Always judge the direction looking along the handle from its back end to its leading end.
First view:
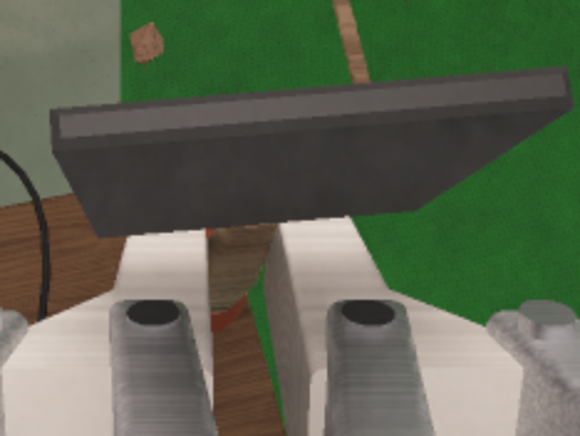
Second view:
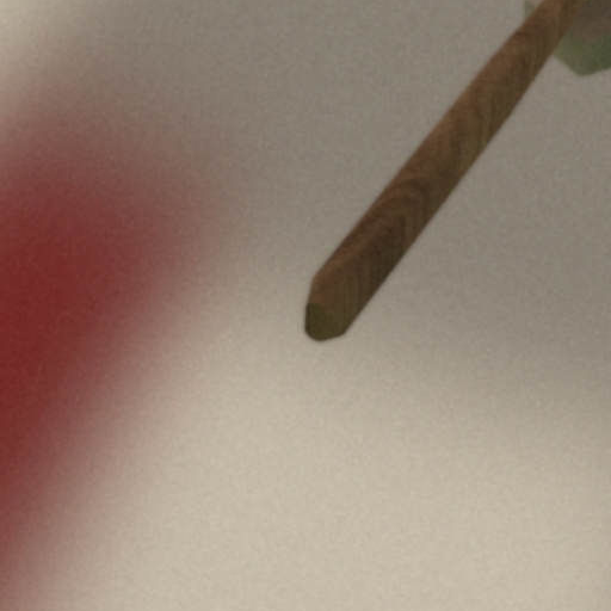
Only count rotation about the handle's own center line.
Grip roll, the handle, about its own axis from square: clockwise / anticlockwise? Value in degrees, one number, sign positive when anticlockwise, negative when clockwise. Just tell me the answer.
5.1
